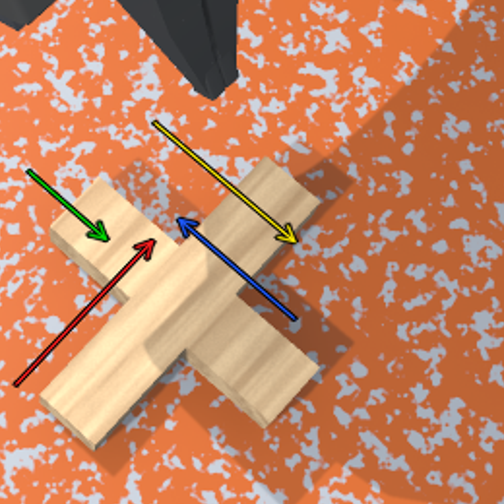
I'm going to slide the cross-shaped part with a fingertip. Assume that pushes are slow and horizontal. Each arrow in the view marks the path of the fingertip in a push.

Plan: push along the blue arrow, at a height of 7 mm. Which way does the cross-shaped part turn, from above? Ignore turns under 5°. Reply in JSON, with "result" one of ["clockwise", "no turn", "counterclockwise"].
{"result": "counterclockwise"}
